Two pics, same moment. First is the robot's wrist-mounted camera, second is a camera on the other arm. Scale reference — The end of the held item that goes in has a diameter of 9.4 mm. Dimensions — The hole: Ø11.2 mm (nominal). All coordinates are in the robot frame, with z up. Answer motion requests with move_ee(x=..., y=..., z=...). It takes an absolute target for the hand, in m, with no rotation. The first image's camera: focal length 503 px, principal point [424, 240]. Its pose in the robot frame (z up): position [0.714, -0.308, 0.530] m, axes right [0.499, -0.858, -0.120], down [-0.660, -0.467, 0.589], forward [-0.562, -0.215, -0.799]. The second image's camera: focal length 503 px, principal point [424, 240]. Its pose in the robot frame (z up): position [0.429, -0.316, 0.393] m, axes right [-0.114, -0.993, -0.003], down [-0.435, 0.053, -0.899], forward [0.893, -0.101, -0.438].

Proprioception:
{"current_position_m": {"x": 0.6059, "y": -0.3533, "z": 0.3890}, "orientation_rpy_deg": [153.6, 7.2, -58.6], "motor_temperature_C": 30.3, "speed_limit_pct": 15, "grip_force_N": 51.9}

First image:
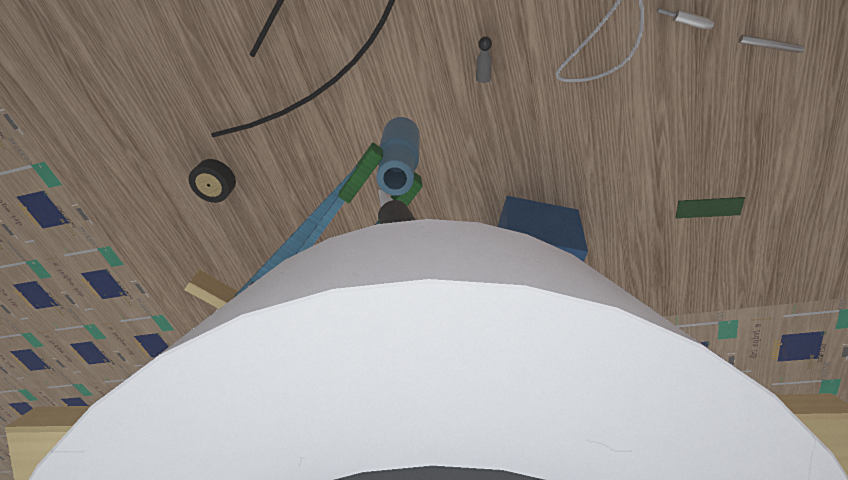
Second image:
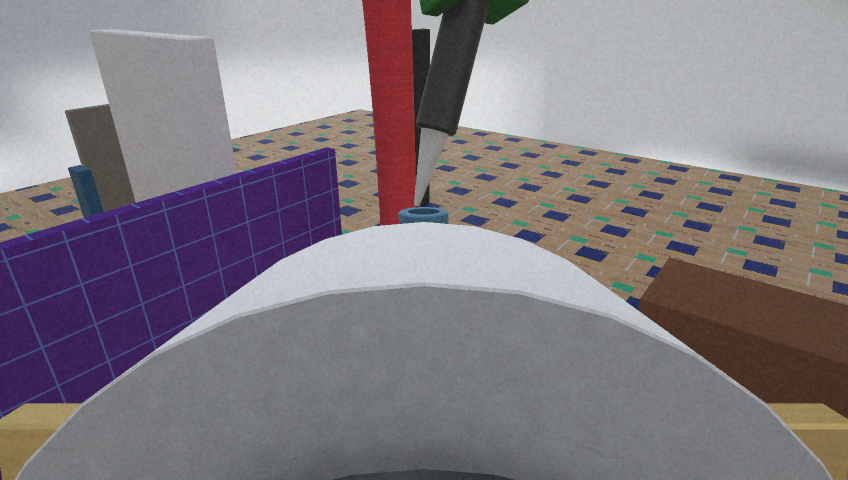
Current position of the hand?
{"x": 0.6059, "y": -0.3533, "z": 0.3890}
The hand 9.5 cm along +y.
move_ee(x=0.6059, y=-0.2583, z=0.3890)
